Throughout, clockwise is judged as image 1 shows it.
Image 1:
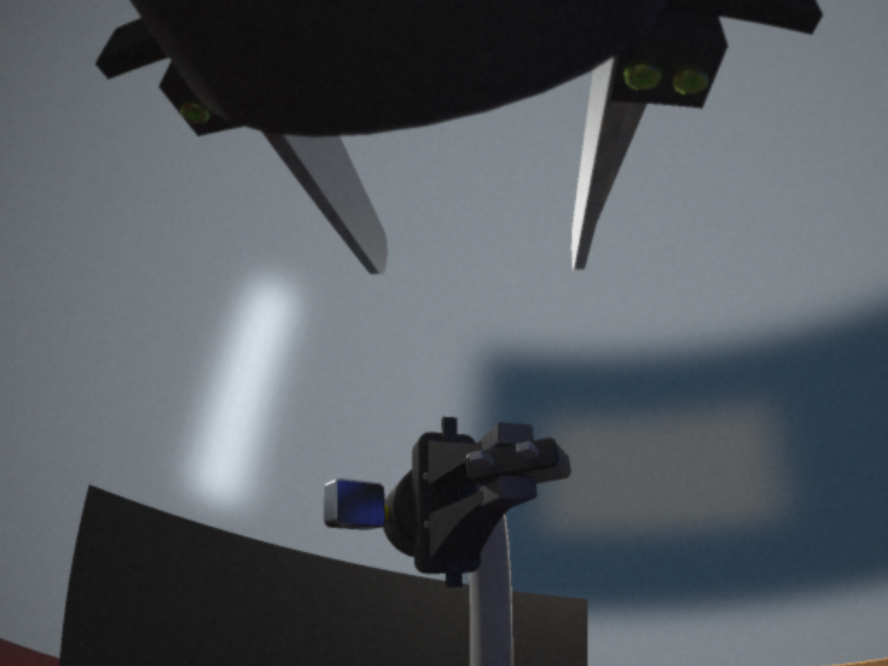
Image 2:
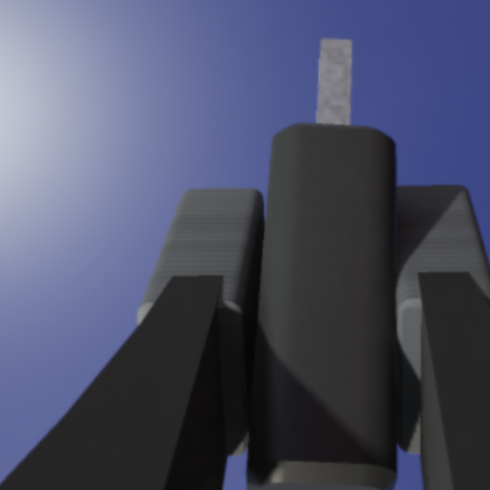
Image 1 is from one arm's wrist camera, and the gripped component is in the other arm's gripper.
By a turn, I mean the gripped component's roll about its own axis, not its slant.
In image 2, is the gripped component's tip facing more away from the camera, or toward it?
away
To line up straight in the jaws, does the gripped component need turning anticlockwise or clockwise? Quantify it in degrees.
clockwise, 4°
